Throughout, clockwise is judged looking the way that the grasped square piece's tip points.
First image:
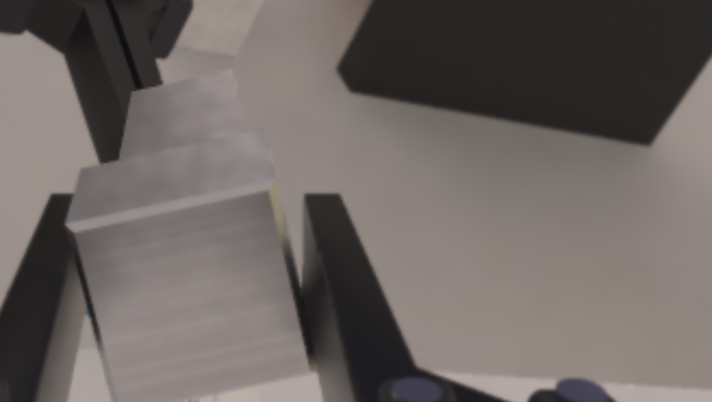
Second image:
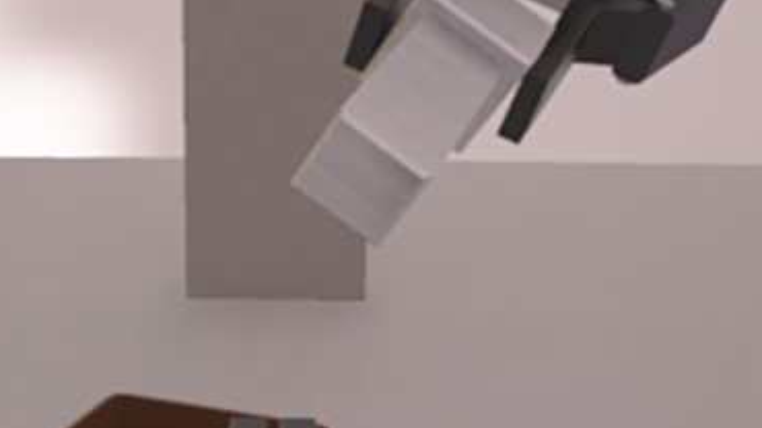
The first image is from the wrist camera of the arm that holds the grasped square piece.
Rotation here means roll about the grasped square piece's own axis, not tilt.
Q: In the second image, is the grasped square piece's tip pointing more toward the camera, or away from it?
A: toward
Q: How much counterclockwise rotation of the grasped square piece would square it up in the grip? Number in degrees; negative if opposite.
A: -13
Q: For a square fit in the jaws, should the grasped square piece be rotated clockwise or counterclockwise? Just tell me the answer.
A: clockwise
